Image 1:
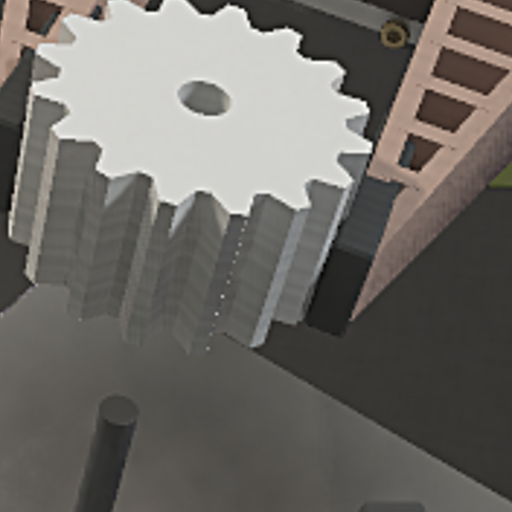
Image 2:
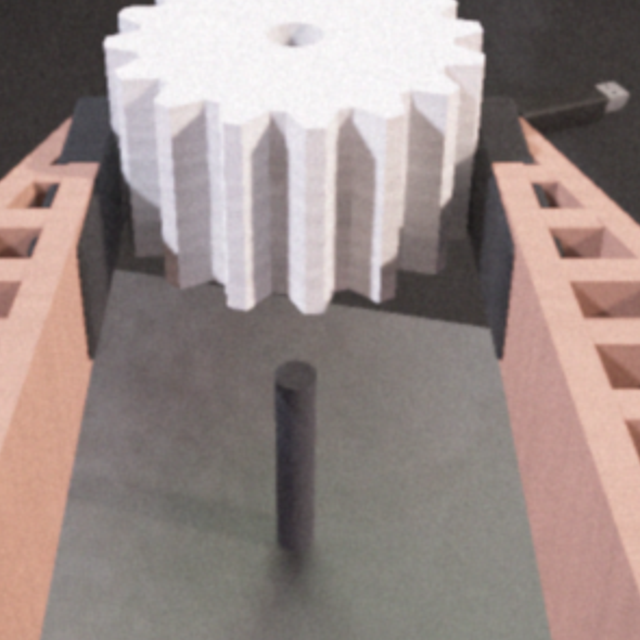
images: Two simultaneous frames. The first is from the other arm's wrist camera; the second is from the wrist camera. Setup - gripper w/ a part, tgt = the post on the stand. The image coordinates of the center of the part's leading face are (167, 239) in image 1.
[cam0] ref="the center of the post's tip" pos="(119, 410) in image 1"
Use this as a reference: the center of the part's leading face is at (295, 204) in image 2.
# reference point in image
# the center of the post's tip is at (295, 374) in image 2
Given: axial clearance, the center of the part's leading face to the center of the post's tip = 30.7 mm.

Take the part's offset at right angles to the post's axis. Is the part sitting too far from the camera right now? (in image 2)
No

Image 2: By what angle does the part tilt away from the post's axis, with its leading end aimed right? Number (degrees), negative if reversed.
0
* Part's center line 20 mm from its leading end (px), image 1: (199, 119)
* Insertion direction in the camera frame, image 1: [-0.19, 0.61, 0.77]
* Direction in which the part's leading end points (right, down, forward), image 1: [-0.19, 0.61, 0.77]
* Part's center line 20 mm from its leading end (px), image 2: (295, 59)
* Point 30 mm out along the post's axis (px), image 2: (295, 193)
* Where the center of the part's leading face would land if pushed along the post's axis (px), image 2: (295, 391)
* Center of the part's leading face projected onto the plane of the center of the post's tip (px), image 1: (126, 395)

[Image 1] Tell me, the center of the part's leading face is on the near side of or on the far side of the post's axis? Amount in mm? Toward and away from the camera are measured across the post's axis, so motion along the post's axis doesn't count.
Far side, 3 mm

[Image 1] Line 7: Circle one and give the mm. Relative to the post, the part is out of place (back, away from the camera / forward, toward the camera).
Back, away from the camera, 3 mm
